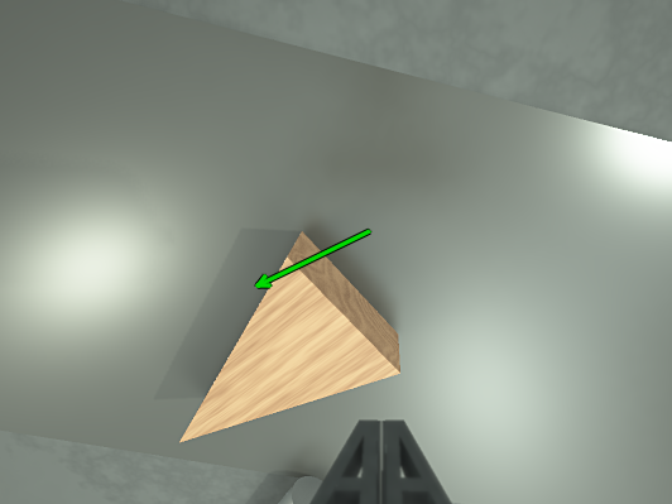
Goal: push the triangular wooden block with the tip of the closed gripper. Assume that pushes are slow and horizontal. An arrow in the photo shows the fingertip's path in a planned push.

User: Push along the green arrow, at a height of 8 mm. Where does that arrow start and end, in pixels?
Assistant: From (368, 231) to (258, 285)

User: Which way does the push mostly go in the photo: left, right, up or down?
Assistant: left

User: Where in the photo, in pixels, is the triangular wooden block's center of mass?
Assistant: (292, 343)

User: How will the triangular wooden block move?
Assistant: It slides, and turns counterclockwise by about 40° (seen from above).
